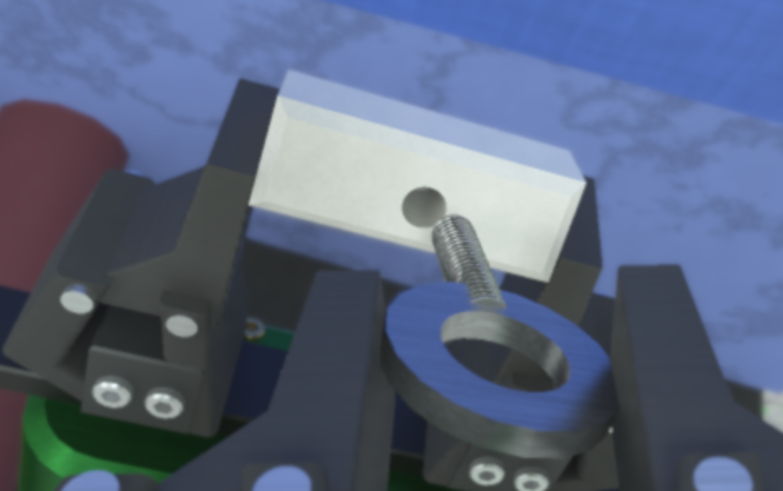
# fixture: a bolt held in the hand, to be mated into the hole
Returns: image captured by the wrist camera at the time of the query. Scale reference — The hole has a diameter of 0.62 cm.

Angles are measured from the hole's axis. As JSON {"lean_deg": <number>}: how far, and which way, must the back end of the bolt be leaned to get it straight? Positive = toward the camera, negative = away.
{"lean_deg": 6}
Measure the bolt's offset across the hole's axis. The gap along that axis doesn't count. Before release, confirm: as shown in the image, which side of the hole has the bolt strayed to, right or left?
Right
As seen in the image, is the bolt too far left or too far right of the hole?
Too far right
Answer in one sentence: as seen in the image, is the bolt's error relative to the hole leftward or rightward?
Its error is rightward.
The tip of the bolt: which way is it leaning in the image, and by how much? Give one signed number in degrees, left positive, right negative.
6°
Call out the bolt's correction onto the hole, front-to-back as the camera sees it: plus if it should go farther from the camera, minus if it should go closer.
-1.9 mm
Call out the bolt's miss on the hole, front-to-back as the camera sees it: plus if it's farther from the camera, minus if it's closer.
+1.9 mm
